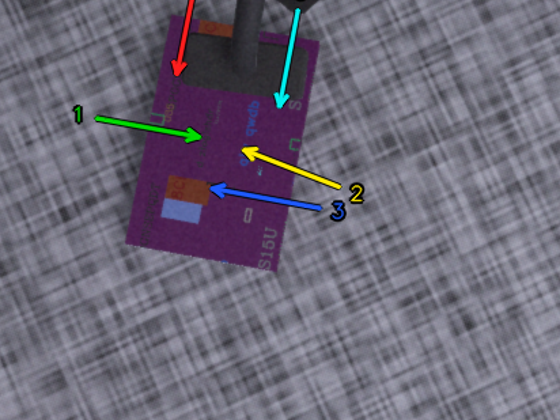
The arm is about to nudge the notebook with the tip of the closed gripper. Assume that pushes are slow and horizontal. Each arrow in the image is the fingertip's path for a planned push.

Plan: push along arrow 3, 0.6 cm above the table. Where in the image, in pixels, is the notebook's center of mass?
(224, 143)

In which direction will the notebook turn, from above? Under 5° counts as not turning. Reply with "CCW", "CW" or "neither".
CW
